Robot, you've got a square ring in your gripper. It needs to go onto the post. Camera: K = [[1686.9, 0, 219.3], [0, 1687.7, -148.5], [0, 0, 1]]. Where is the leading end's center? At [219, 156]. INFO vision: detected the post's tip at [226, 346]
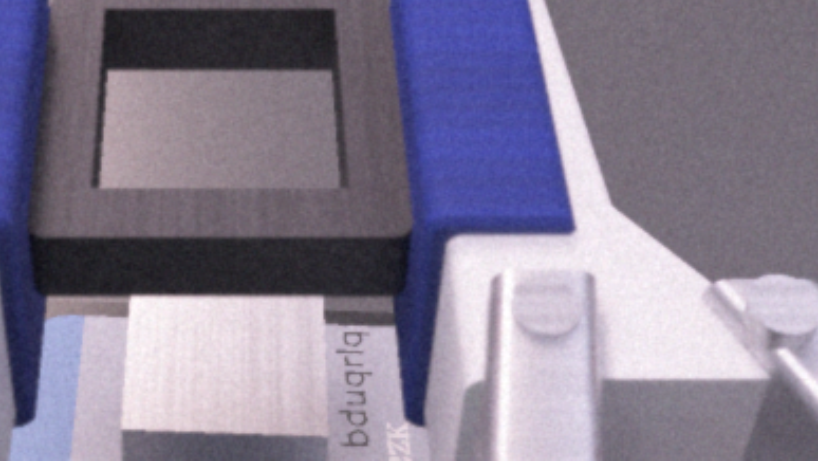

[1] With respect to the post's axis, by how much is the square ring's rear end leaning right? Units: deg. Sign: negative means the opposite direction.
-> -2
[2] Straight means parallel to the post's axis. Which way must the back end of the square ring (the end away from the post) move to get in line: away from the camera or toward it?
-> Away from the camera
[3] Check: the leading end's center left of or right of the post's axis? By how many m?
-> Left, 0.001 m
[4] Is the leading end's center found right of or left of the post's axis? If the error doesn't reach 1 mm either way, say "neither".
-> Left
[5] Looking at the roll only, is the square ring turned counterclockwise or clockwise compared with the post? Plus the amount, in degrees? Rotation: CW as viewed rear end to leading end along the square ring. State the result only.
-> Counterclockwise, 1°
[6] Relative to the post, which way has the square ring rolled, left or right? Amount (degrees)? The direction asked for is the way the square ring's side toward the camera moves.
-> Right, 1°
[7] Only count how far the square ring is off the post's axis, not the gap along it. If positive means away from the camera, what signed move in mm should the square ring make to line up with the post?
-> +1 mm
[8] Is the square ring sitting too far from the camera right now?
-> No
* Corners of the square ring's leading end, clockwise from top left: [59, 34], [379, 34], [407, 300], [32, 300]
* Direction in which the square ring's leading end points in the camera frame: [0.00, 0.78, 0.62]
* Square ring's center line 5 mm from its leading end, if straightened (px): [222, 112]
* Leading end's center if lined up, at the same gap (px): [238, 145]
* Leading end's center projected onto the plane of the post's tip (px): [209, 357]
